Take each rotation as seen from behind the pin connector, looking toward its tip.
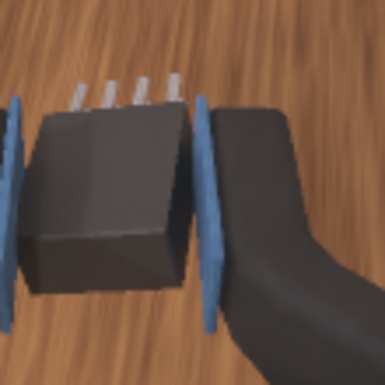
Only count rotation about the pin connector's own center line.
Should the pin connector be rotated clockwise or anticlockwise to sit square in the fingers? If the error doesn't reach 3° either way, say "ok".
clockwise

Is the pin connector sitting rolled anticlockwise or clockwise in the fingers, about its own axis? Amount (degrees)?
14° anticlockwise
